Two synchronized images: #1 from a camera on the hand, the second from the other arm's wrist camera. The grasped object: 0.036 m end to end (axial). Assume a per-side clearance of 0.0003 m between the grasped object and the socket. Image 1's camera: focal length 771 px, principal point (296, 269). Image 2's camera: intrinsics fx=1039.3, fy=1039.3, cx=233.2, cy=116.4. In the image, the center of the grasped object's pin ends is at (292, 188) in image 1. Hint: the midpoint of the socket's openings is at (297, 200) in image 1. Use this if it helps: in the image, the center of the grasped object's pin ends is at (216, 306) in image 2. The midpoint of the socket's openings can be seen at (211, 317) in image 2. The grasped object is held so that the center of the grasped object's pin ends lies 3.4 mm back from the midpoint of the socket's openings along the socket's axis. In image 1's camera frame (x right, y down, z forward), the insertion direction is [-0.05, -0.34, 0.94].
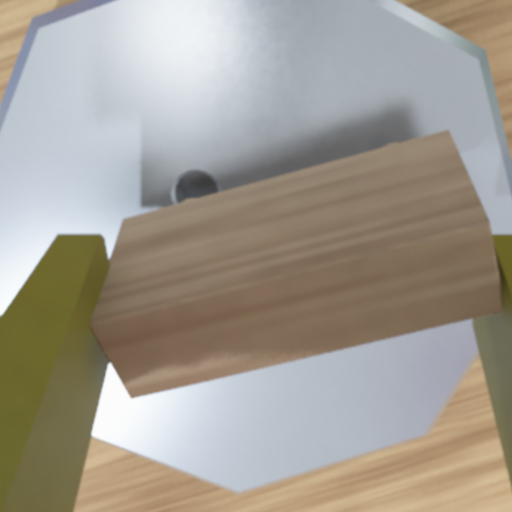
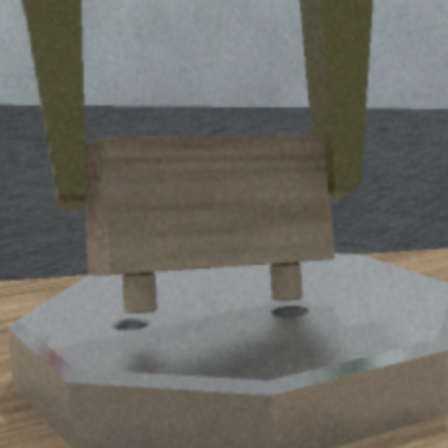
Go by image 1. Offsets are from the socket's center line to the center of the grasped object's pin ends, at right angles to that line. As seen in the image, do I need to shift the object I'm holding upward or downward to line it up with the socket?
downward
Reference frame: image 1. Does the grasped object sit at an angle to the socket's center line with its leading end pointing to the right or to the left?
Right
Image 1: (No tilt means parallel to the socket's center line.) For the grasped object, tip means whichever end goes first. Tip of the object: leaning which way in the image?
Right
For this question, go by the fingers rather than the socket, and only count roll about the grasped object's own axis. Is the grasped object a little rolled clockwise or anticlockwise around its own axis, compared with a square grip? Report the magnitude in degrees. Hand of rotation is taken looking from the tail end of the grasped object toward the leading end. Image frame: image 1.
Anticlockwise, 16.5°
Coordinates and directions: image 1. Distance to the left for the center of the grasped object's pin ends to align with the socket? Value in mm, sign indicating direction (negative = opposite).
-1
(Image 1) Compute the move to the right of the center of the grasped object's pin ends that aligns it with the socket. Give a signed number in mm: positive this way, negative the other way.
1
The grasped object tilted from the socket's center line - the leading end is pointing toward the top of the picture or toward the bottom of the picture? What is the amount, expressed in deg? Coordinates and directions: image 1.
Up, 13.7°
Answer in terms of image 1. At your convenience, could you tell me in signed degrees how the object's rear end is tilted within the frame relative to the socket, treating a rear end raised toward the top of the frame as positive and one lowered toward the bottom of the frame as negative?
-13.7°
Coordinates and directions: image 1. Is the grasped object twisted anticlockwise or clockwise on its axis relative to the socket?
Anticlockwise
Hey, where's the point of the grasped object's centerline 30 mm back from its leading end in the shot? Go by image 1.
(295, 291)
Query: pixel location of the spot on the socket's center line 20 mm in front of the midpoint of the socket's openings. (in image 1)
(303, 235)
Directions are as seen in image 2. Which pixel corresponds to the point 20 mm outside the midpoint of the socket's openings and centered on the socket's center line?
(206, 228)
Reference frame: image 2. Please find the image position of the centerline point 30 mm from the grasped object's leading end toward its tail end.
(208, 167)
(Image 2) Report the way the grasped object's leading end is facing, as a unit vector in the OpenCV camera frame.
[0.06, 0.99, -0.13]
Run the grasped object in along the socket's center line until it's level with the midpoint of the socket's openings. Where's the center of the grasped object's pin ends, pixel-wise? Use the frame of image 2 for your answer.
(217, 321)
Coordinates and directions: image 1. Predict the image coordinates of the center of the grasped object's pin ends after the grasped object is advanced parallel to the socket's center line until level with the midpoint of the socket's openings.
(292, 183)
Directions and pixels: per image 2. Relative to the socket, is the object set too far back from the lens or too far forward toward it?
Too far forward toward the lens, 3 mm.
